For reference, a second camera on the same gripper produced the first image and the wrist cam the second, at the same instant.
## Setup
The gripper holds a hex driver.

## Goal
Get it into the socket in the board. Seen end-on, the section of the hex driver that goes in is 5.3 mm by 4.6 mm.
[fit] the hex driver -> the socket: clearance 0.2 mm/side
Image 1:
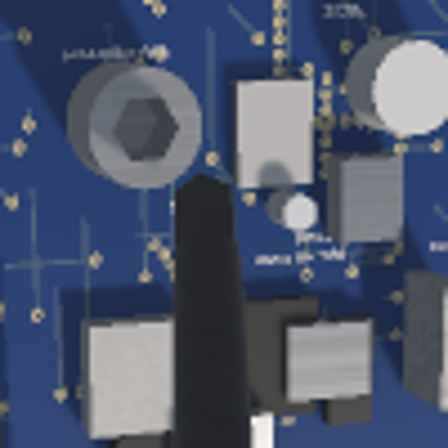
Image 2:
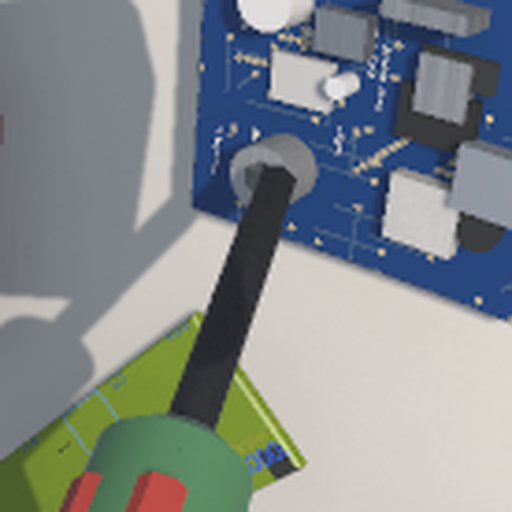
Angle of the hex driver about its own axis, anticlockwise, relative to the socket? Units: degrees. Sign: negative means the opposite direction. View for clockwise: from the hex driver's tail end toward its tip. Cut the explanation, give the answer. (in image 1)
-20

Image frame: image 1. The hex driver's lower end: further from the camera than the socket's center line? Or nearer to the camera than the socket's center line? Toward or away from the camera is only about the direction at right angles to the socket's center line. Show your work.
Image 1: tip at (204, 201), socket at (146, 129)
Image 2: tip at (277, 178), socket at (260, 179)
Let g be the gap along the axis, d the offset away from image 1's camera, and s the offset downward in image 1
s ≈ 3.6 mm
In image 1 it looks 6.2 mm out along the axis: 0.3 g + 0.95 d - 0.04 s = 6.2
In image 2 it looks -2.0 mm out along the axis: 0.57 g - 0.73 d - 0.38 s = -2.0
Solving: g = 5.3 mm, d = 5.0 mm
Answer: further

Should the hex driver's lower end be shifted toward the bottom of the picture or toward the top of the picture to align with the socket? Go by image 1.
up

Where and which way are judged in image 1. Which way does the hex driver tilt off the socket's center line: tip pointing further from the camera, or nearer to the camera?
further

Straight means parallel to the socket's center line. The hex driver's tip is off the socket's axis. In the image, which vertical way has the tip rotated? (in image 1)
Up
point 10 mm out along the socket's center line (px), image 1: (183, 142)
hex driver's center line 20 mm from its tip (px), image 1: (208, 325)
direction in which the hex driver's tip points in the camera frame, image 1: [-0.02, -0.62, 0.78]
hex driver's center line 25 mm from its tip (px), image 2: (232, 307)
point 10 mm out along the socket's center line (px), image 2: (221, 199)
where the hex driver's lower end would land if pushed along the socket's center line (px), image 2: (297, 168)
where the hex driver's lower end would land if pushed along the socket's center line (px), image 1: (184, 192)

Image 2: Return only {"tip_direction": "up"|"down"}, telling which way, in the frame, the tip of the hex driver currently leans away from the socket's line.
{"tip_direction": "up"}

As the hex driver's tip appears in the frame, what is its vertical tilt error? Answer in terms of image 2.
Tip tilted up
